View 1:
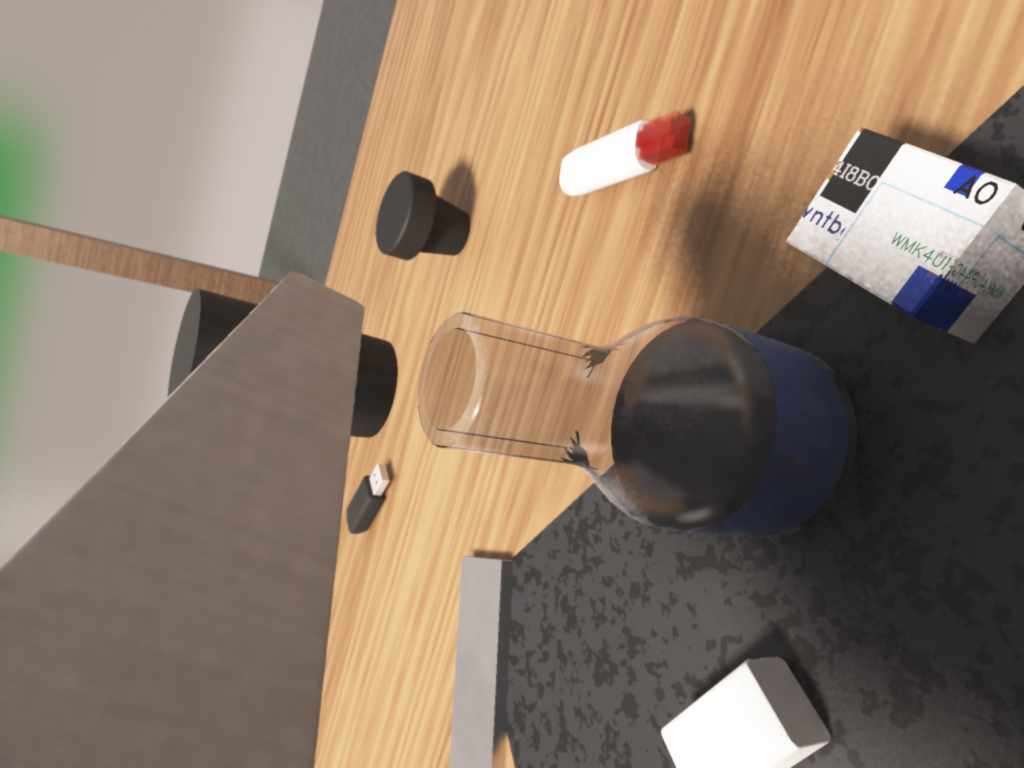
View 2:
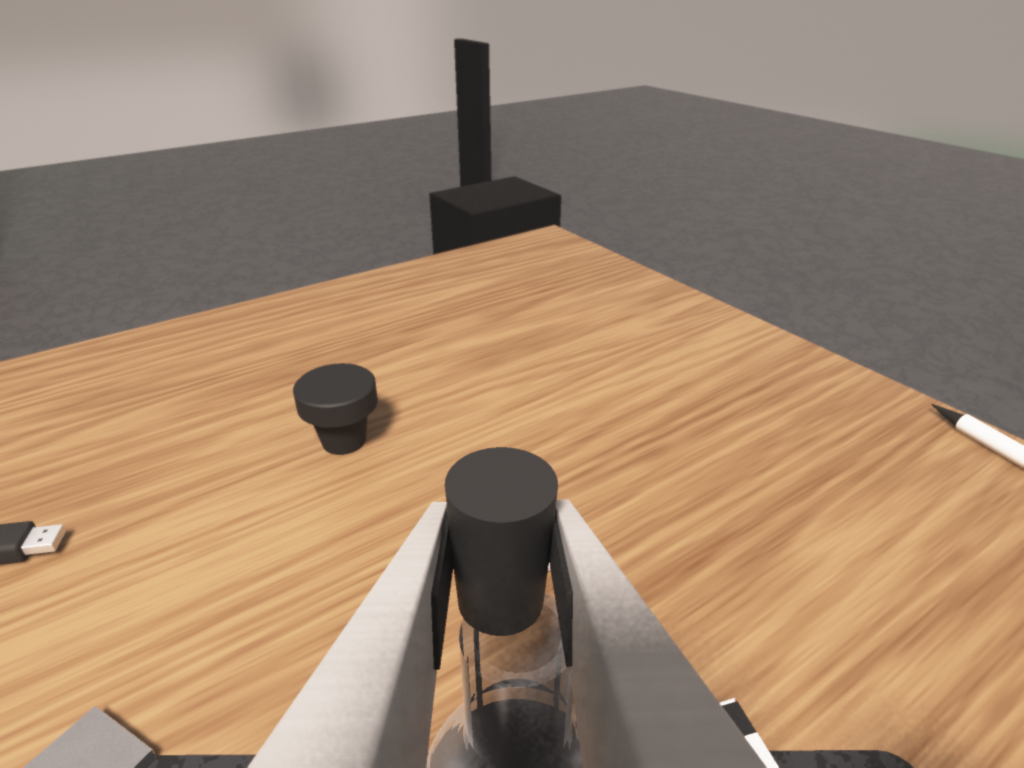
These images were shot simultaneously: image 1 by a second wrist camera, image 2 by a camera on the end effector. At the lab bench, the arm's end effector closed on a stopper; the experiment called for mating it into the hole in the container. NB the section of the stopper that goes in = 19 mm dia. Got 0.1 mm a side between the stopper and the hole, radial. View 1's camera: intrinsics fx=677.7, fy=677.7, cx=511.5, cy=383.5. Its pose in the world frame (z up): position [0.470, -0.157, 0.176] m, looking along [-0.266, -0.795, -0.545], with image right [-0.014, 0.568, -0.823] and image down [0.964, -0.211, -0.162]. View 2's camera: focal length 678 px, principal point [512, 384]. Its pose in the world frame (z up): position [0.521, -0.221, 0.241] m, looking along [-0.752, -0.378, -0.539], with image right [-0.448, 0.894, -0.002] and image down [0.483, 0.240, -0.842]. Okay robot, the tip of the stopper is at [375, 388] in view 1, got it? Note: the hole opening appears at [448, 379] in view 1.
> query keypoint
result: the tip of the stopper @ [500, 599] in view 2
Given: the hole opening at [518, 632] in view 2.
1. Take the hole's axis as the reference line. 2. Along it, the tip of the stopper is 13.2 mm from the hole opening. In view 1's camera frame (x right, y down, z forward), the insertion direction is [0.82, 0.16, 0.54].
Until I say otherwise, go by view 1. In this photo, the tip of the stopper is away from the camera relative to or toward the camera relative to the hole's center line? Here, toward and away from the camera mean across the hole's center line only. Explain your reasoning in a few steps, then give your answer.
View 1: tip at [375, 388], hole at [448, 379]
View 2: tip at [500, 599], hole at [518, 632]
Let g be the gap along the axis, d the offset away from view 1's camera, and s the offset downward in view 1
s ≈ 4.0 mm
In view 1 it looks 12.2 mm out along the axis: 0.89 g + 0.46 d - 0.01 s = 12.2
In view 2 it looks -3.6 mm across the axis (right is positive): -0.73 d - 0.68 s = -3.6
Solving: g = 13.1 mm, d = 1.2 mm
=> Away
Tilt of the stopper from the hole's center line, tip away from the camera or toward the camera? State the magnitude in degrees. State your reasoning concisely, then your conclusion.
Tip at [375, 388]
30 mm back along its center line: [190, 355]
If it were straight, that would be at [190, 357]
The difference has a component of 0.3 px toward the camera
At about 0.99 px/mm, that's 0.3 / 0.99 = 0.3 mm
Its tail end leans asin(0.3 / 30) = 1° that way, so its tip points away from the camera
=> Away, 1°
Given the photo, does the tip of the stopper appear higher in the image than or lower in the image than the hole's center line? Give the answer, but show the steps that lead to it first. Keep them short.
Tip at [375, 388], hole at [448, 379]
Gap along the axis ≈ 13.2 mm
Pushed straight in, it lands at [441, 399]
Its miss has a component of 21.7 px down in the image
Scale that way ≈ 5.41 px/mm
Offset = 21.7 / 5.41 = 4.0 mm
=> Lower
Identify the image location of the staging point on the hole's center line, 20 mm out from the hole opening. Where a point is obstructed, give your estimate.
[344, 359]
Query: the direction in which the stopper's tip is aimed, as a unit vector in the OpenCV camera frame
[0.81, 0.17, 0.55]
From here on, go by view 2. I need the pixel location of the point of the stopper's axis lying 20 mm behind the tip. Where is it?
[501, 527]
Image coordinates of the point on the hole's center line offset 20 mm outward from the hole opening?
[518, 568]
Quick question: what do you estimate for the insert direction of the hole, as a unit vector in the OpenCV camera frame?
[0.00, 0.84, 0.54]
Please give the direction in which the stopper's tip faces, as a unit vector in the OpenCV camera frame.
[-0.01, 0.84, 0.54]
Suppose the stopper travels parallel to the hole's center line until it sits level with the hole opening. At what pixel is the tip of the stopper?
[501, 641]
